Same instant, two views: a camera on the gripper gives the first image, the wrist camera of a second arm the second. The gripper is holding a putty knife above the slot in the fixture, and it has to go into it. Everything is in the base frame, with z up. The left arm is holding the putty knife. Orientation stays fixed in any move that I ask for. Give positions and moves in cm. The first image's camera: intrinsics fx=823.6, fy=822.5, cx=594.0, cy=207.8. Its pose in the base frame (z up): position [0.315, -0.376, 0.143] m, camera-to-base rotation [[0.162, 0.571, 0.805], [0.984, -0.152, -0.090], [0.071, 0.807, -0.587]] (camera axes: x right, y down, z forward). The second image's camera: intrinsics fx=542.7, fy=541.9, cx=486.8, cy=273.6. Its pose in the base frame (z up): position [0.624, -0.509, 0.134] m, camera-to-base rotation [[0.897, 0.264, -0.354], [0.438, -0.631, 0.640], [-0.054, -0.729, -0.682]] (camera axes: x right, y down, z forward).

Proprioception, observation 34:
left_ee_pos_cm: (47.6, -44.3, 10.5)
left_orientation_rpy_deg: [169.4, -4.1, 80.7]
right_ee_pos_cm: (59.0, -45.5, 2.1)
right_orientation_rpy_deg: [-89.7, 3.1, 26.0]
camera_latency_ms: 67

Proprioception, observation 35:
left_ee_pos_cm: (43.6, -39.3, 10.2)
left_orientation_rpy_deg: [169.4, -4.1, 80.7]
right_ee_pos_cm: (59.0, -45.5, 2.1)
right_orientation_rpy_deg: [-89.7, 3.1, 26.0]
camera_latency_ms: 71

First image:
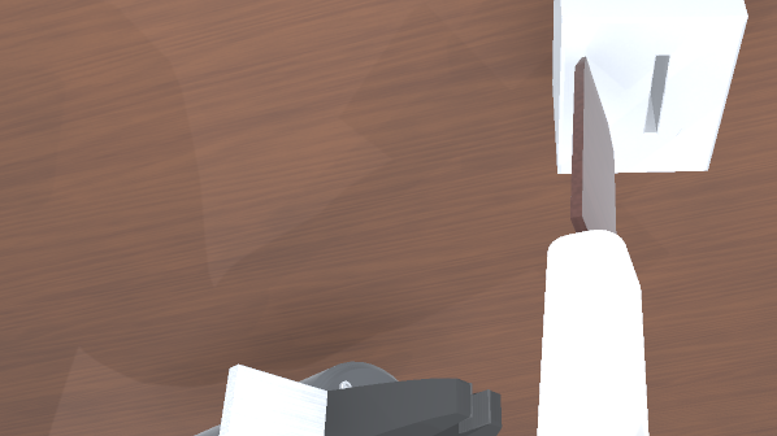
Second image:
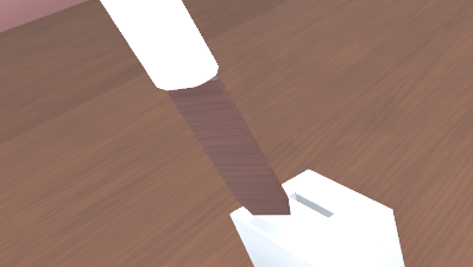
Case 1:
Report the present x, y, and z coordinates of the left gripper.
(43.6, -39.3, 10.2)

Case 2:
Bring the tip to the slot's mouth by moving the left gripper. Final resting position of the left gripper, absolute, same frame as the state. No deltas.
(44.4, -37.9, 10.0)

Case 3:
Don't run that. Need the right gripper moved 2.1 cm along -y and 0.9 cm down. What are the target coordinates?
(59.0, -47.6, 1.2)
